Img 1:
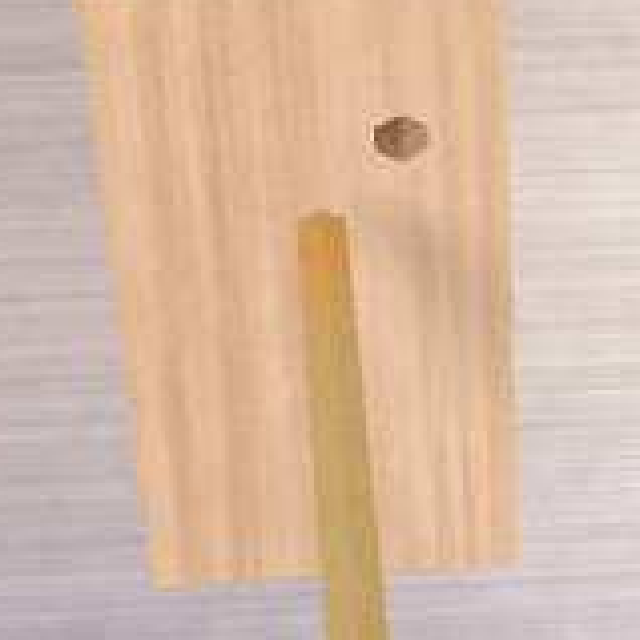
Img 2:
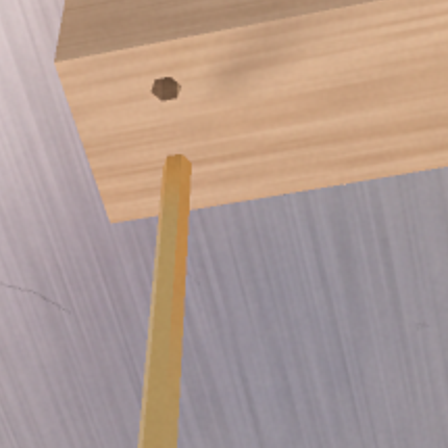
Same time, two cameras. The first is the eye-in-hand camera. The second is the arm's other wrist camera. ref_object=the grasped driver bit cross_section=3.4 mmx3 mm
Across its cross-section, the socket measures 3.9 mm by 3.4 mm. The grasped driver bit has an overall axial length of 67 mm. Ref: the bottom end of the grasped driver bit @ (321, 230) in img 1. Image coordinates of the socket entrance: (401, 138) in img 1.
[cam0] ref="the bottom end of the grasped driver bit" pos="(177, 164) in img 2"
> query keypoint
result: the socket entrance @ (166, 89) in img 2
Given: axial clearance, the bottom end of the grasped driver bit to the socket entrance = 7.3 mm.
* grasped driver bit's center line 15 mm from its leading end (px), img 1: (338, 427)
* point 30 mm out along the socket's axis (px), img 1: (418, 552)
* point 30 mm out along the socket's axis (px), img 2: (162, 295)
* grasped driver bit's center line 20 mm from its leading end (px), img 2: (167, 299)
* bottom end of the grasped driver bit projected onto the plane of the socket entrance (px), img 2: (177, 121)
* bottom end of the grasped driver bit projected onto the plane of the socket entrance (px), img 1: (322, 145)
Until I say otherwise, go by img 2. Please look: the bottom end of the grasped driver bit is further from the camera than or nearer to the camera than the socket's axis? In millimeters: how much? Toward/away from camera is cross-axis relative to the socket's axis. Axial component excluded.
5 mm further
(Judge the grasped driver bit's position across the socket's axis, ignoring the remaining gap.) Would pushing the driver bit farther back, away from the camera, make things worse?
Yes
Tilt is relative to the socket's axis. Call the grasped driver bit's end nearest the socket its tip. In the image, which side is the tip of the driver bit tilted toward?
Right
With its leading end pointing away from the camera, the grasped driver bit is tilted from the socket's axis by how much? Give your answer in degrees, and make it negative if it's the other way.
4
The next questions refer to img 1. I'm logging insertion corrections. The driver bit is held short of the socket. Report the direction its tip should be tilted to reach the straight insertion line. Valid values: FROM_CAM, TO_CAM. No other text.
TO_CAM
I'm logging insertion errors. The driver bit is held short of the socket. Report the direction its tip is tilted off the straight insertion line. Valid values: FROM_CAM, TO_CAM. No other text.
FROM_CAM
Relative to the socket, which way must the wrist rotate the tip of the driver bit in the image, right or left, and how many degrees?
Right, 4 degrees
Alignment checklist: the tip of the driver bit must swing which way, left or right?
right
